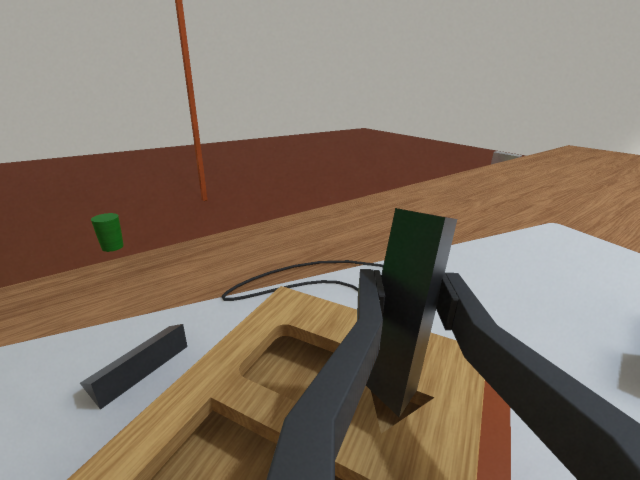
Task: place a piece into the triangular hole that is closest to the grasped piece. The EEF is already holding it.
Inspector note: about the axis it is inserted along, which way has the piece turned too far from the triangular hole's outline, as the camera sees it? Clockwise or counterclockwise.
counterclockwise
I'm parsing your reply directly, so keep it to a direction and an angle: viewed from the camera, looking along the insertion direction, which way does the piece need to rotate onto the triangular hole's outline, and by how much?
clockwise 24°
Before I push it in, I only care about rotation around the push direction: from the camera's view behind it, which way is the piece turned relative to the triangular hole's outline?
Counterclockwise
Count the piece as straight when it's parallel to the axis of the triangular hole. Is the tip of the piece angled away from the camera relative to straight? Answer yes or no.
no
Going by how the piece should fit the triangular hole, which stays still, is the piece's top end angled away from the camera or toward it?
The top end is angled 19 degrees away from the camera.
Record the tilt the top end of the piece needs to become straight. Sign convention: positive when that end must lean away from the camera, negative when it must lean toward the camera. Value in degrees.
-19°
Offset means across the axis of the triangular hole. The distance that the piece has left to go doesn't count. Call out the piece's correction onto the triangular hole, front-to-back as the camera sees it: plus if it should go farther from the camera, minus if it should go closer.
+3.8 mm
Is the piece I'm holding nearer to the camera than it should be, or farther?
It's nearer than it should be.
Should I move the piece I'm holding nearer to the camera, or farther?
I should move it farther.
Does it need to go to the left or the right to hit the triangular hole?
right
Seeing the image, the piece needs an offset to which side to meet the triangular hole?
The right
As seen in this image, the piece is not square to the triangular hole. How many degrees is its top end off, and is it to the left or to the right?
3 degrees, to the right
